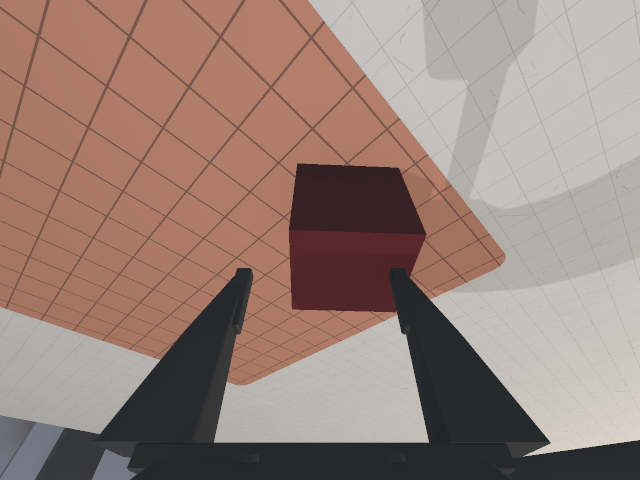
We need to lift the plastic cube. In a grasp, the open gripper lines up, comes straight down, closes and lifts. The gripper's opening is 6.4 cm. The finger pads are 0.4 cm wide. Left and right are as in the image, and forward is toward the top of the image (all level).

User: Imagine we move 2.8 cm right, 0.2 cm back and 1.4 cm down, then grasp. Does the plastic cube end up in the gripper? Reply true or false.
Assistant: false

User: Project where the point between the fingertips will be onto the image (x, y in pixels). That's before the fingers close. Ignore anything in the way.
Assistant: [375, 253]

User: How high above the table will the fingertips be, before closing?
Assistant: 4.3 cm

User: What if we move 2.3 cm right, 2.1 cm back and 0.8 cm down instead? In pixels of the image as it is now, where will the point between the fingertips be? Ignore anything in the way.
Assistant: [363, 286]

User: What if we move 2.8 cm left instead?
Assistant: [260, 272]

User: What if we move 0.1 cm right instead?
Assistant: [323, 272]

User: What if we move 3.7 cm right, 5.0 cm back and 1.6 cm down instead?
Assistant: [379, 306]

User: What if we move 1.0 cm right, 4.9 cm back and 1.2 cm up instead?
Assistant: [338, 347]

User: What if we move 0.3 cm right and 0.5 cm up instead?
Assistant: [327, 280]

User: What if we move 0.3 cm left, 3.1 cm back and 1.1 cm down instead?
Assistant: [316, 292]
